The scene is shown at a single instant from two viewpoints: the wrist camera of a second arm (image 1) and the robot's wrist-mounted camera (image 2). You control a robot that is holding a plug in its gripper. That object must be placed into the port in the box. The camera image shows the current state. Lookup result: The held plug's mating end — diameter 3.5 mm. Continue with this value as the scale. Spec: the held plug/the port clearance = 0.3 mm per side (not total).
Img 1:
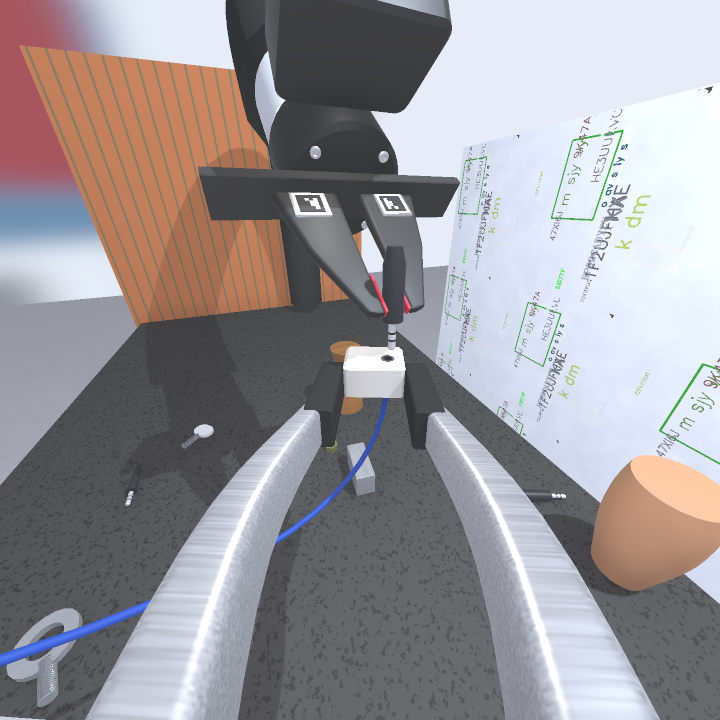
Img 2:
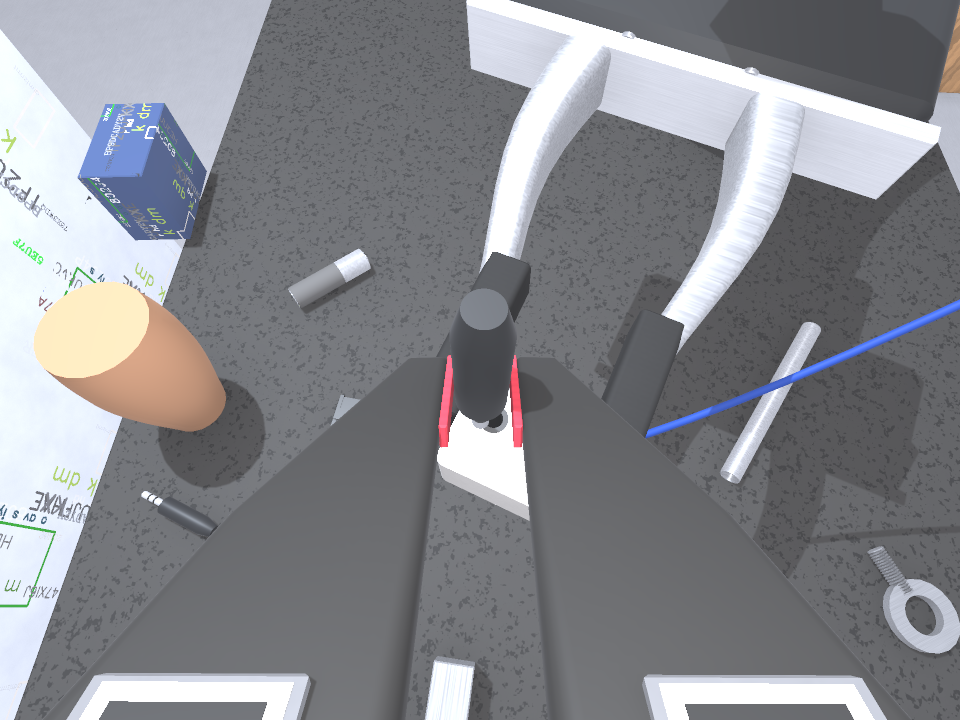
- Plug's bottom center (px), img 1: (391, 348)
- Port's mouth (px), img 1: (387, 358)
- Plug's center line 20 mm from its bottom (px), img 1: (392, 307)
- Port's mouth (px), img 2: (493, 418)
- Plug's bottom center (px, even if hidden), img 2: (480, 421)
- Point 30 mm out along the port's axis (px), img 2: (498, 357)
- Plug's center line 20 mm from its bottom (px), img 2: (481, 383)
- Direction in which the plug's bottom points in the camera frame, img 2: [-0.01, 0.43, 0.90]
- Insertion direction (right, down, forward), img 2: [-0.01, 0.43, 0.90]
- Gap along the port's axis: 3.6 mm
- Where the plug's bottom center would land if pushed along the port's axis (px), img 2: (480, 426)
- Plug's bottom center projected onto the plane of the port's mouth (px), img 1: (391, 355)
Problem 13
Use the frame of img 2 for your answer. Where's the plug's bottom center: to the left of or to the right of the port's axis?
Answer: Left
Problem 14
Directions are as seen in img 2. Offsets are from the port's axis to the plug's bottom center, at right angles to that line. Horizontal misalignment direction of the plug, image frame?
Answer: left
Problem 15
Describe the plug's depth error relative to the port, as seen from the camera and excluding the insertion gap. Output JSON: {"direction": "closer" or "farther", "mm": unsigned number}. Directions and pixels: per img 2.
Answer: {"direction": "closer", "mm": 1.9}
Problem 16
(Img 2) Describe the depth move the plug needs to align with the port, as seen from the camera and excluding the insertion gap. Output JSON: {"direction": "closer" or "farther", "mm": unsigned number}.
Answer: {"direction": "farther", "mm": 1.9}
